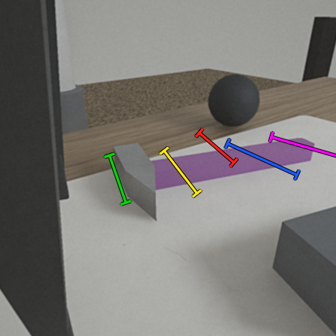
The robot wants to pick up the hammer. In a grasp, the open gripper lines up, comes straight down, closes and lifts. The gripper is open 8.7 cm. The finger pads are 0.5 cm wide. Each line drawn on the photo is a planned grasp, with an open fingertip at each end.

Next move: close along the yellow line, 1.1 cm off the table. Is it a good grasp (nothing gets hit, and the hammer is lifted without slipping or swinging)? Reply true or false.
true
